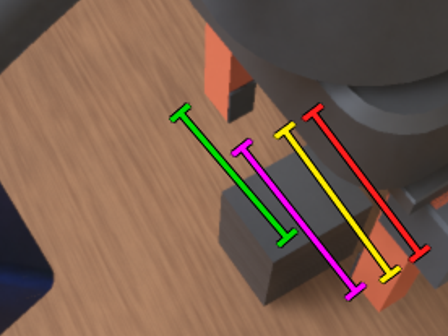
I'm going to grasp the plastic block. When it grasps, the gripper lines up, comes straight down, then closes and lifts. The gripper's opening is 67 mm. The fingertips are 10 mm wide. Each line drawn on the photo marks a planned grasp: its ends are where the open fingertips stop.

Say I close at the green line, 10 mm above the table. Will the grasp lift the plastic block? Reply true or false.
false
